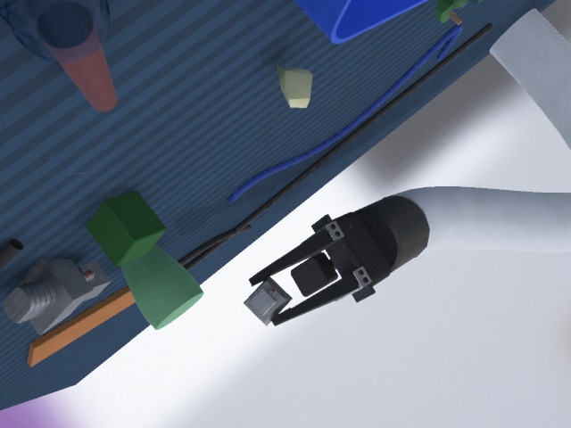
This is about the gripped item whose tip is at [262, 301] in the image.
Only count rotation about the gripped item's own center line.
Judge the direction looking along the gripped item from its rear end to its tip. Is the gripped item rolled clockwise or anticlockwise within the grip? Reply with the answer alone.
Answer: clockwise
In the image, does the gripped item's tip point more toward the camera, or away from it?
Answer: toward
